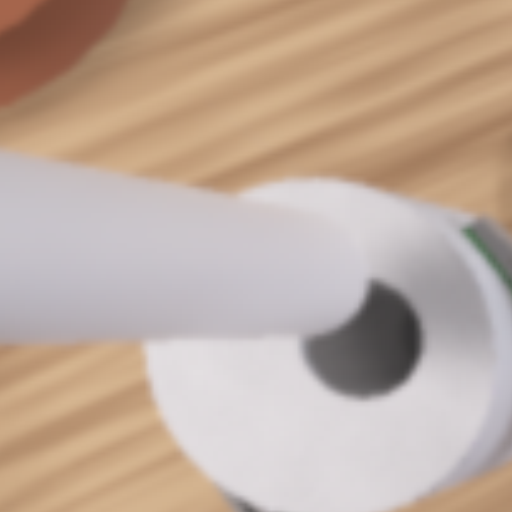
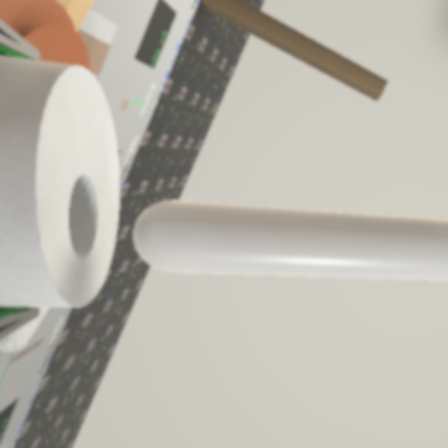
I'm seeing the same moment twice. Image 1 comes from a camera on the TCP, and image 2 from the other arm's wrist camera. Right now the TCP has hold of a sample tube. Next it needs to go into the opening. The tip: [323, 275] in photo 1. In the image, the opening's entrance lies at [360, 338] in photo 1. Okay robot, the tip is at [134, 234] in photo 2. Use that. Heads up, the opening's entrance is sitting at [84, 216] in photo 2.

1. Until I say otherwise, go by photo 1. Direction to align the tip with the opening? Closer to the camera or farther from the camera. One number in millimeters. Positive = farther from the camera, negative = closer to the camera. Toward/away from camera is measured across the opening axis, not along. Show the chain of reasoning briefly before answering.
Photo 1: tip at [323, 275], opening at [360, 338]
Photo 2: tip at [134, 234], opening at [84, 216]
Let g be the gap along the axis, d the offset away from photo 1's camera, and s the offset downward in photo 1
s ≈ -11.4 mm
In photo 1 it looks 5.3 mm out along the axis: 0.34 g + 0.94 d + 0.06 s = 5.3
In photo 2 it looks 12.8 mm out along the axis: 0.96 g + 0.17 d - 0.24 s = 12.8
Solving: g = 10.0 mm, d = 2.8 mm
=> -2.8

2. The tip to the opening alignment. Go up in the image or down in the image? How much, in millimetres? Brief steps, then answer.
Tip at [323, 275], opening at [360, 338]
Gap along the axis ≈ 10.1 mm
Pushed straight in, it lands at [345, 277]
Its miss has a component of 60.9 px up in the image
Scale that way ≈ 5.34 px/mm
Offset = 60.9 / 5.34 = 11.4 mm
=> down, 11.4 mm
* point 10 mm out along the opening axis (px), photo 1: [340, 339]
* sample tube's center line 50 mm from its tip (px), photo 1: [184, 263]
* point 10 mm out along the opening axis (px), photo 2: [125, 219]
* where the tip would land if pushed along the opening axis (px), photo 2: [96, 232]
